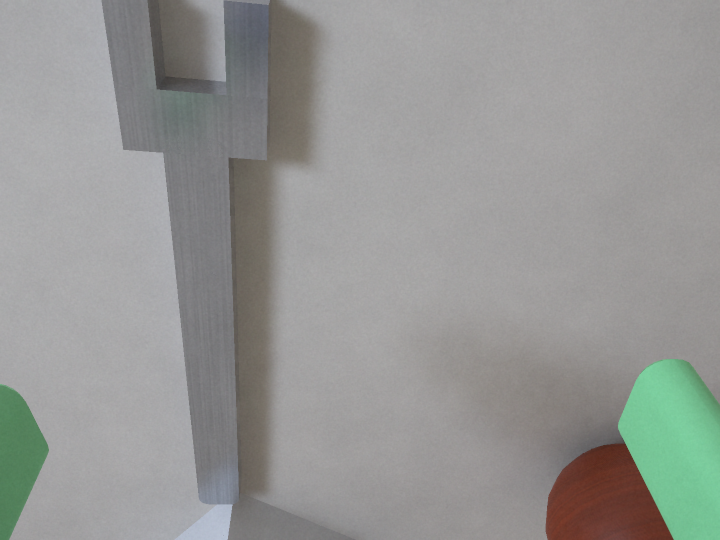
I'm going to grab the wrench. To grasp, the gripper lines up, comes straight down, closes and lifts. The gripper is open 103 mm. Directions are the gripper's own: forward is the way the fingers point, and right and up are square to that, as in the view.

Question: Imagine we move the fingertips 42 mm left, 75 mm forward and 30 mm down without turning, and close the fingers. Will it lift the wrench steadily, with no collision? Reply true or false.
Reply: true
